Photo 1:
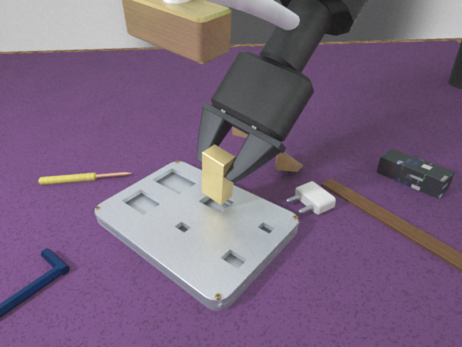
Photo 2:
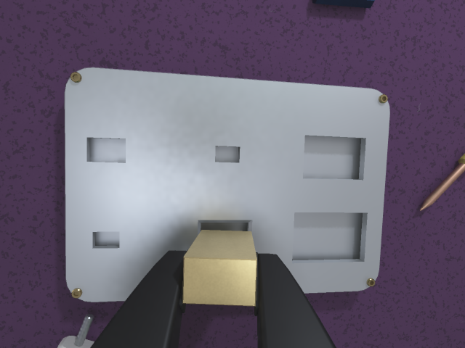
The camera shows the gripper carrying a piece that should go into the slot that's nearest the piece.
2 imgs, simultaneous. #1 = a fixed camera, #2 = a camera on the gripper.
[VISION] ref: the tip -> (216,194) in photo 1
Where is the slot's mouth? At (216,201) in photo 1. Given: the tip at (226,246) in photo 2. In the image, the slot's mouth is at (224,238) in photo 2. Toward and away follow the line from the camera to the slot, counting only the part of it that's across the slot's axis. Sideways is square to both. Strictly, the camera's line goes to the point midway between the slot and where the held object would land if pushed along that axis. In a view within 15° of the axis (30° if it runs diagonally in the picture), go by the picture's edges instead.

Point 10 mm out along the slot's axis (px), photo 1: (215,193)
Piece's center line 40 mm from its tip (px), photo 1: (218,163)
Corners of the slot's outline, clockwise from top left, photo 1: (200,201), (212,192), (231,202), (220,211)
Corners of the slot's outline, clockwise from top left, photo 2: (201,223), (249,223), (248,253), (200,254)
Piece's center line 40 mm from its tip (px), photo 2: (221,272)
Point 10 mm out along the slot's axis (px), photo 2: (227,244)
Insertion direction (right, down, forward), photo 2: [-0.16, -0.08, 0.98]
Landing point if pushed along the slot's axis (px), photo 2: (223,241)
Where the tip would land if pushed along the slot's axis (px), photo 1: (217,201)
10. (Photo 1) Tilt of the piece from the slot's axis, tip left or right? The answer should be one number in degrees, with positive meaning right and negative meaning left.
-5
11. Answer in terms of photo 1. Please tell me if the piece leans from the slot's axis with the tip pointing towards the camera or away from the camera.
Away
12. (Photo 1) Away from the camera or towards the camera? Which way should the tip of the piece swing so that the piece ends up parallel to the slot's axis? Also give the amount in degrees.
Towards, 10°
